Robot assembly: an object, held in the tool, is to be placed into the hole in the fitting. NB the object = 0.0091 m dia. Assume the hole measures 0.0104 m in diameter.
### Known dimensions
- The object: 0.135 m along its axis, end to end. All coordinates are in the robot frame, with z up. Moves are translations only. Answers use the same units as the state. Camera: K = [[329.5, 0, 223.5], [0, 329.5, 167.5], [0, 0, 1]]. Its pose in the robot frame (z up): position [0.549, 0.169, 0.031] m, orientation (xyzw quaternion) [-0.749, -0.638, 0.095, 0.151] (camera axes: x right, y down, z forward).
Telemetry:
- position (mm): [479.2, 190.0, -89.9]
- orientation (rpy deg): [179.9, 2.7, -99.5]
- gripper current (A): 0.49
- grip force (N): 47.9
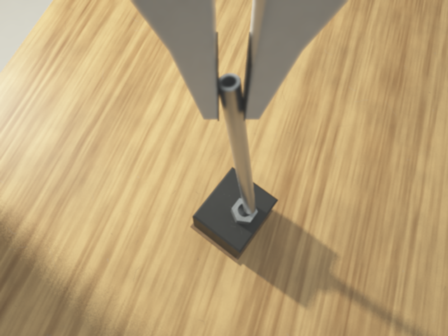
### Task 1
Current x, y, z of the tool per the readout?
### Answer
[479.2, 190.0, -89.9]

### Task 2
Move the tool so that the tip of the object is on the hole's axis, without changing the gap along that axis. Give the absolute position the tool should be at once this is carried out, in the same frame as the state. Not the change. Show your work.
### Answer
Now at [479.2, 190.0, -89.9]
Move by [0.2, -3.8, 0.0]
x: 479.2 + 0.2 = 479.4
y: 190.0 - 3.8 = 186.2
z: -89.9 + 0.0 = -89.9
So: [479.4, 186.2, -89.9]

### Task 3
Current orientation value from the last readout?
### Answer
[179.9, 2.7, -99.5]
